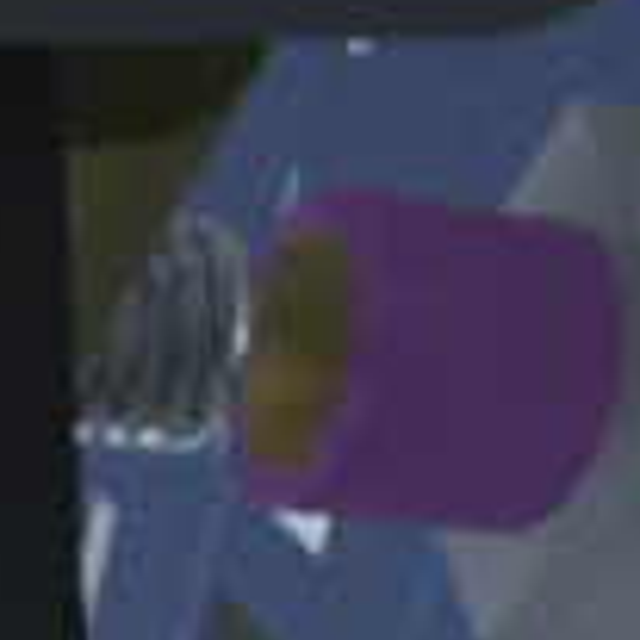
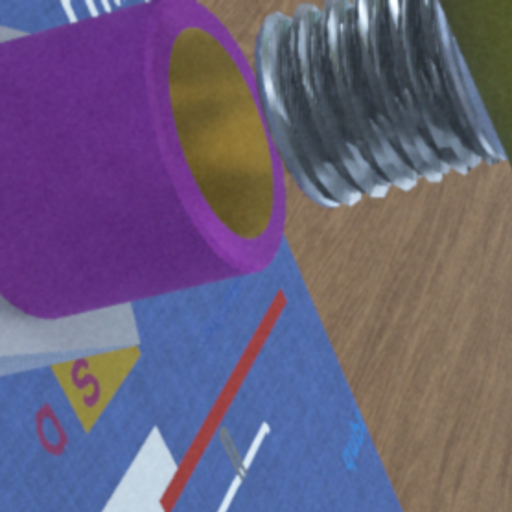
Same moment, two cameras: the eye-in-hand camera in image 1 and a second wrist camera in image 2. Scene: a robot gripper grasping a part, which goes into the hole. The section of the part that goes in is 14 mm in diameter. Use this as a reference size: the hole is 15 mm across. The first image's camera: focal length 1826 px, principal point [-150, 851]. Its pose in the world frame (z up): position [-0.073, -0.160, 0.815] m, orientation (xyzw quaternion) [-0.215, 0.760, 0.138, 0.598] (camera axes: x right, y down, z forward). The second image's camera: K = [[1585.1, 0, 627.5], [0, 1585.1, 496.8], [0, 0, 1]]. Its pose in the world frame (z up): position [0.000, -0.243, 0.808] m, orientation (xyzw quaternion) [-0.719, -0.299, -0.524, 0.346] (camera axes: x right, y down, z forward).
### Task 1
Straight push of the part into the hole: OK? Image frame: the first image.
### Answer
Yes. It's lined up and straight, so guide it straight in.
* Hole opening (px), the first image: [292, 351]
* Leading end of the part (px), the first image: [207, 340]
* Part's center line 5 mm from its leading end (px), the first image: [131, 331]
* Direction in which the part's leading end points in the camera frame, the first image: [0.96, 0.03, 0.26]
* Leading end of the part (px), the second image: [298, 114]
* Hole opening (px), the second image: [224, 134]
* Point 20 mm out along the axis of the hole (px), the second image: [490, 66]
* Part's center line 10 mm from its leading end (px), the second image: [431, 76]
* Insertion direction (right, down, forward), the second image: [-0.96, 0.18, 0.21]
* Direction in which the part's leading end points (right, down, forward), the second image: [-0.95, 0.21, 0.22]
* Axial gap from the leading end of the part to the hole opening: 5.8 mm
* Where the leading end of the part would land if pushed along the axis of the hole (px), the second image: [223, 133]
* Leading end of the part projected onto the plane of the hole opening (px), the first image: [292, 350]
